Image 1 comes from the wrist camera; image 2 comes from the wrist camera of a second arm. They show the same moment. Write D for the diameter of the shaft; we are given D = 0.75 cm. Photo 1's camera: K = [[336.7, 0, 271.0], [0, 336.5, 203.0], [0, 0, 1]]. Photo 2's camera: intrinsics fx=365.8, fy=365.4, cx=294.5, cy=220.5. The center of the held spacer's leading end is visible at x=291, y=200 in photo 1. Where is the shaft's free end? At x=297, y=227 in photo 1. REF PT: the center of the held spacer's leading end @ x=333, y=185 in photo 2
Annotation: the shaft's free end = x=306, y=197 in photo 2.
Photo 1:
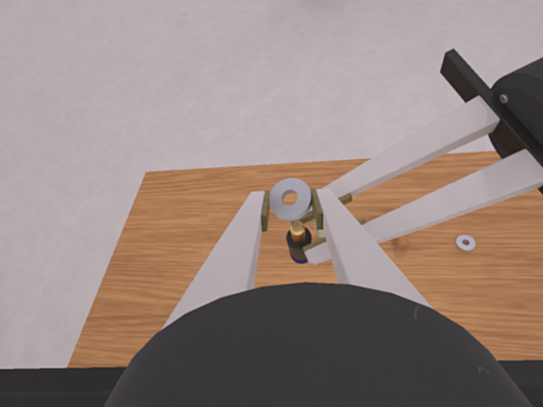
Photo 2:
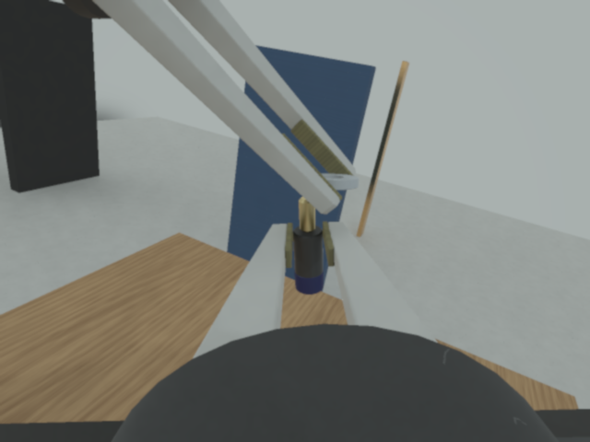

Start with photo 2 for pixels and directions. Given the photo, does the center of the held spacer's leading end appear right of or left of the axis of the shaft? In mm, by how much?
right, 12.2 mm

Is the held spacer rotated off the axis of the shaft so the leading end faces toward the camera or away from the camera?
toward

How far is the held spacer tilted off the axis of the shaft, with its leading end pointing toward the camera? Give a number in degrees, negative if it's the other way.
10

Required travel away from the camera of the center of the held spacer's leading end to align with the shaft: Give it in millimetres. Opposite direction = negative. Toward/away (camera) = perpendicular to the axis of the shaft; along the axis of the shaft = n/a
1.8

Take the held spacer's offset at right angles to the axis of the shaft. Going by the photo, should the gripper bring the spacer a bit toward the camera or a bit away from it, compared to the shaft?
A bit away from the camera, 1.8 mm.

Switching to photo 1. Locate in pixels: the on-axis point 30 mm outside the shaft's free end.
x=293, y=203

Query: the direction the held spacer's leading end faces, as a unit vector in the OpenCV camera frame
[0.31, 0.38, 0.87]

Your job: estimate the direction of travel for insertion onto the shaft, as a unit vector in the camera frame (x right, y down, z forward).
[0.13, 0.40, 0.91]

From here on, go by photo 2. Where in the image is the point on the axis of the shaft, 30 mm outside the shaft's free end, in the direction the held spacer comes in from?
x=304, y=132

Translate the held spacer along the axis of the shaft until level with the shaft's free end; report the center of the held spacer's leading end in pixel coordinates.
x=333, y=198

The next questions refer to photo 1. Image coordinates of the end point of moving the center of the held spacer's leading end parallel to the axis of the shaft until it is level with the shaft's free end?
x=292, y=205

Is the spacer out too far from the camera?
Yes

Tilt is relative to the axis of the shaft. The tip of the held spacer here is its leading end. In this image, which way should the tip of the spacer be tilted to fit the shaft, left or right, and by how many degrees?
Left, 11 degrees

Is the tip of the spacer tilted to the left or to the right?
The tip is tilted to the right.

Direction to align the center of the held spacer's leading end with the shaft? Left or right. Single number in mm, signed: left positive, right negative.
-0.5
